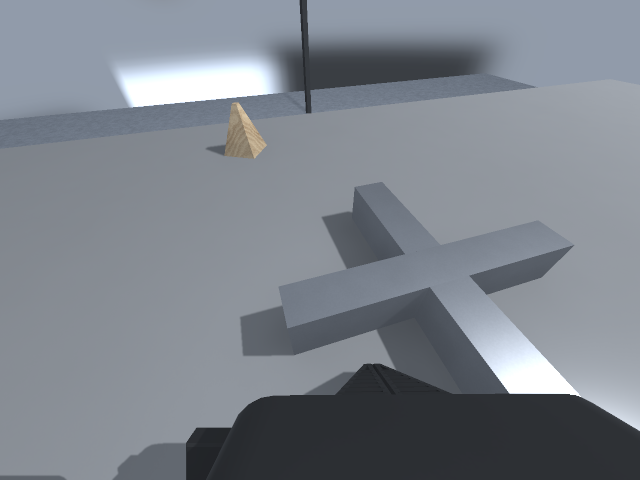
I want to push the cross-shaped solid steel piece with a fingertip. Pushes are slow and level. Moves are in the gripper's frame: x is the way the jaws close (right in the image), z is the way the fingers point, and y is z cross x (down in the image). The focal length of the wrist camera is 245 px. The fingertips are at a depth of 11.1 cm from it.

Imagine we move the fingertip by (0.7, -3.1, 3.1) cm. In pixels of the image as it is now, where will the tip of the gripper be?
(372, 291)

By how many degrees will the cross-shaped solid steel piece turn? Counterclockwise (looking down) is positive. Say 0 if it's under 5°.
-9
